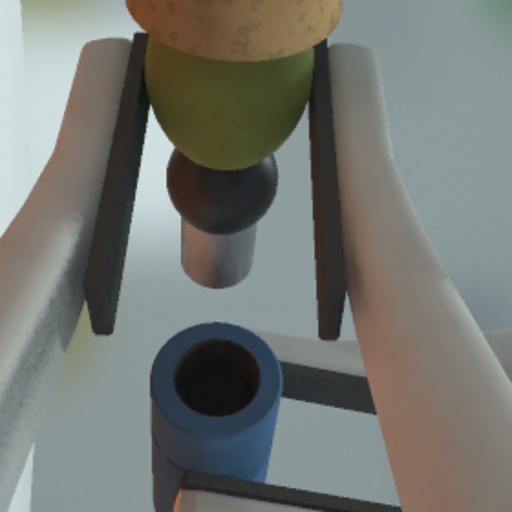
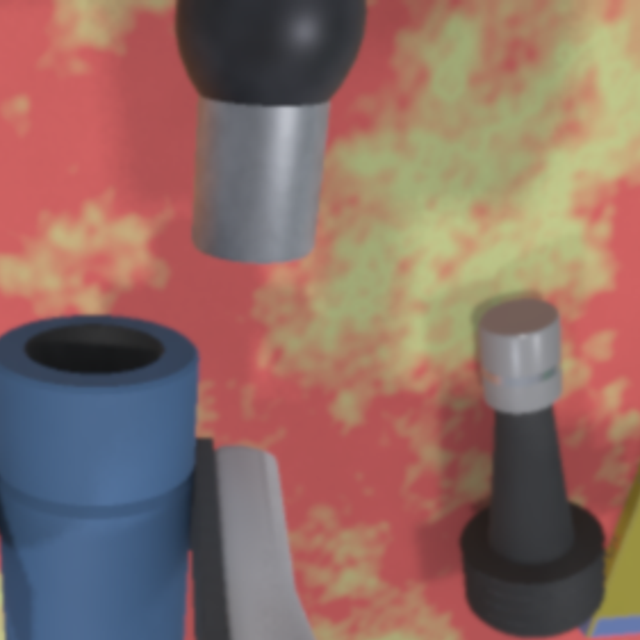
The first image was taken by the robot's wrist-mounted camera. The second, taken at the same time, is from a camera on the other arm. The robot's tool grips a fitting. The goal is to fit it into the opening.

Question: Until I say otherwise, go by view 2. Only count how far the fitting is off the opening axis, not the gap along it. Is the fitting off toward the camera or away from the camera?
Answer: away from the camera
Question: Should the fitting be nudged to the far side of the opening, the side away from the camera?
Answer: No
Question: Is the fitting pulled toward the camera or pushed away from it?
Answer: pushed
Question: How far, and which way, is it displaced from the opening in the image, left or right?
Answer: 12.3 mm right
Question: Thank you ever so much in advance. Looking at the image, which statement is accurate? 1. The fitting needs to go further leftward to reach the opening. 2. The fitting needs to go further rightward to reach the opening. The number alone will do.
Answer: 1
